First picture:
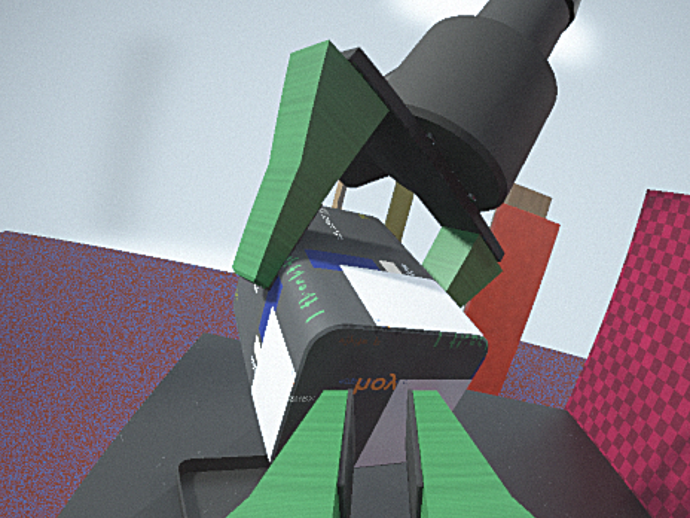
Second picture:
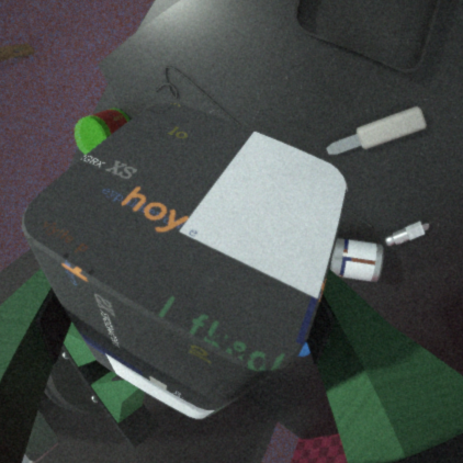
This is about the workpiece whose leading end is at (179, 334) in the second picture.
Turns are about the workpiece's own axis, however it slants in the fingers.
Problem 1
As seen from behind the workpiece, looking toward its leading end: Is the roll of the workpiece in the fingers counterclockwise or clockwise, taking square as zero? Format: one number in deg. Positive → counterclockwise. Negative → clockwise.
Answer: -29
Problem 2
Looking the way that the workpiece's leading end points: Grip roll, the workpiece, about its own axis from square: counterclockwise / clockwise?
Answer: Clockwise
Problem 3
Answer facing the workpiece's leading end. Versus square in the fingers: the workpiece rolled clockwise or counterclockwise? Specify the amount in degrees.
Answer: 29° counterclockwise
